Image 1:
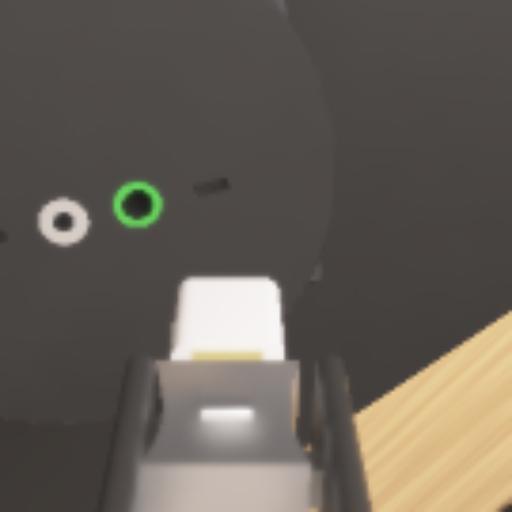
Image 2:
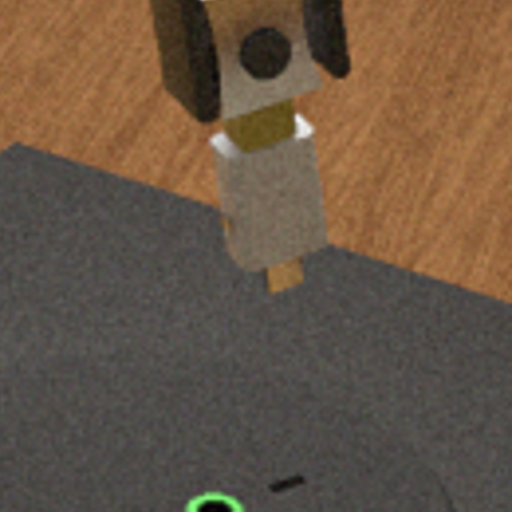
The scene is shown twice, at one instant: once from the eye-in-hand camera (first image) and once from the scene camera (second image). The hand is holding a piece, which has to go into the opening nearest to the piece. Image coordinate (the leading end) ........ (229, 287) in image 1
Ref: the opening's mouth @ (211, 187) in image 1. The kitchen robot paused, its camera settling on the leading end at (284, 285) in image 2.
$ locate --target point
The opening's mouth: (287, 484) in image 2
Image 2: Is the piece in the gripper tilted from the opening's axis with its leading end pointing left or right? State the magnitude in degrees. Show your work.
Leading end at (284, 285)
50 mm back along its center line: (246, 37)
If it were straight, that would be at (301, 36)
The difference has a component of 54.2 px left
At about 5.79 px/mm, that's 54.2 / 5.79 = 9.4 mm
Its tail end leans asin(9.4 / 50) = 11° that way, so its leading end points right
So: Right, 11°
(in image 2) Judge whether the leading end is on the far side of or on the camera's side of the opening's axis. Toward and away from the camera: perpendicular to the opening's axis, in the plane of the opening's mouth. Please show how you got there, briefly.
Image 2: leading end at (284, 285), opening at (287, 484)
Image 1: leading end at (229, 287), opening at (211, 187)
Let g be the gap along the axis, d the offset away from image 2's camera, and s the offset to the right in image 2
s ≈ -3.0 mm
In image 2 it looks 34.5 mm out along the axis: 0.82 g + 0.57 d = 34.5
In image 1 it looks 17.2 mm out along the axis: 0.43 g - 0.64 d + 0.64 s = 17.2
Solving: g = 42.8 mm, d = -1.1 mm
So: Camera's side
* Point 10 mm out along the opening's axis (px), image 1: (218, 207)
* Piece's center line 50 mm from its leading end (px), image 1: (227, 449)
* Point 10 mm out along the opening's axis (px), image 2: (290, 438)
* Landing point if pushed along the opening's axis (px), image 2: (270, 487)
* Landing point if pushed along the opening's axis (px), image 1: (195, 187)
